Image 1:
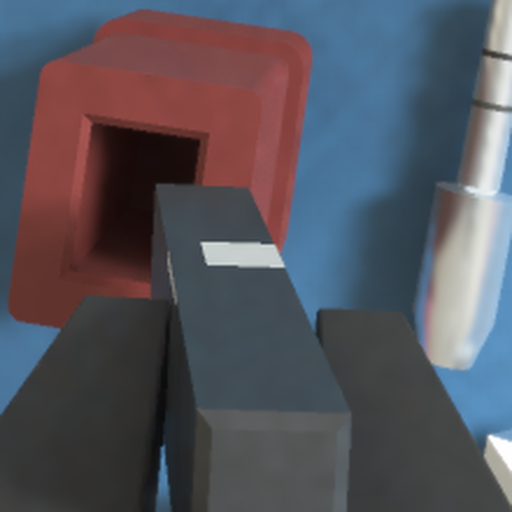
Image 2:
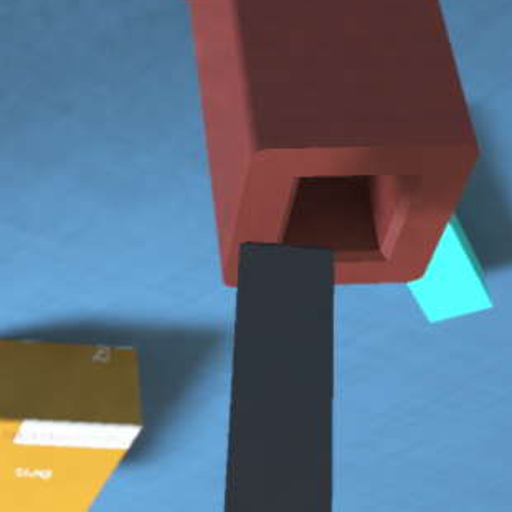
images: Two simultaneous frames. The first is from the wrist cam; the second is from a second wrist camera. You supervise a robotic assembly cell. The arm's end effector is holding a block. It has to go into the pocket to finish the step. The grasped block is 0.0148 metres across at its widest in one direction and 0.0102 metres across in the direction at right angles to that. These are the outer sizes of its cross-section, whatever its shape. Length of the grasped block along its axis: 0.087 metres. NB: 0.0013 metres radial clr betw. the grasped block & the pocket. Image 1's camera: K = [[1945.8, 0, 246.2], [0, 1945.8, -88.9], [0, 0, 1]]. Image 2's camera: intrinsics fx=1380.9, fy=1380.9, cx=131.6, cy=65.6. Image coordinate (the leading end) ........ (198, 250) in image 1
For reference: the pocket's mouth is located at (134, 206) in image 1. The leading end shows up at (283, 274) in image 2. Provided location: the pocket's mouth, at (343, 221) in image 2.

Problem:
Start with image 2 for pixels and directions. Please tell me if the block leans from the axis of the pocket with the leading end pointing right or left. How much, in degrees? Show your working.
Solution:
Leading end at (283, 274)
20 mm back along its center line: (277, 442)
If it were straight, that would be at (308, 444)
The difference has a component of 30.7 px left
At about 9.71 px/mm, that's 30.7 / 9.71 = 3.2 mm
Its back end leans asin(3.2 / 20) = 9° that way, so its leading end points right
Final answer: right, 9°
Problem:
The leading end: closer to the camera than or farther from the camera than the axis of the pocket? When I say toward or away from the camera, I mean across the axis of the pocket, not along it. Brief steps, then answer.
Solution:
Leading end at (283, 274), pocket at (343, 221)
Gap along the axis ≈ 8.2 mm
Pushed straight in, it lands at (273, 212)
Its miss has a component of 19.3 px closer to the camera
Scale that way ≈ 4.46 px/mm
Offset = 19.3 / 4.46 = 4.3 mm
Final answer: closer
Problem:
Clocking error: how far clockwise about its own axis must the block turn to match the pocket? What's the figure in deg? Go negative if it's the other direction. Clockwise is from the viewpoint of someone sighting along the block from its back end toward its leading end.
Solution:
5
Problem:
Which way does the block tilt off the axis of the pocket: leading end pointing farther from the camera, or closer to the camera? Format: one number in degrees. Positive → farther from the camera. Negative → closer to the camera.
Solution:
3
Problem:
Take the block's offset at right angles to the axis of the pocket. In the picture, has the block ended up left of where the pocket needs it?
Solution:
Yes
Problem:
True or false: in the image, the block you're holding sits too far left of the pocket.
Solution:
True
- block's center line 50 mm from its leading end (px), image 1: (230, 374)
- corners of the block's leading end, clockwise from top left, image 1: (163, 191), (238, 194), (232, 309), (157, 307)
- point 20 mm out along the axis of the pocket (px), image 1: (106, 236)
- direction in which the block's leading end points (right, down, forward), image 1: [-0.08, -0.03, 1.00]
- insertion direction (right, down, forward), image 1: [0.08, 0.00, 1.00]
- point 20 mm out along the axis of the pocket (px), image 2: (373, 377)
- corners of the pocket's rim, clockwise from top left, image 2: (302, 181), (412, 179), (381, 257), (279, 260)
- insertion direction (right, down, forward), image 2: [-0.07, -0.78, 0.62]
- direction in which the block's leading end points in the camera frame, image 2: [0.10, -0.77, 0.63]
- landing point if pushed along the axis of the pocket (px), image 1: (206, 238)
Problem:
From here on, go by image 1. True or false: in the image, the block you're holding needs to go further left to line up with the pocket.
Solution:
True
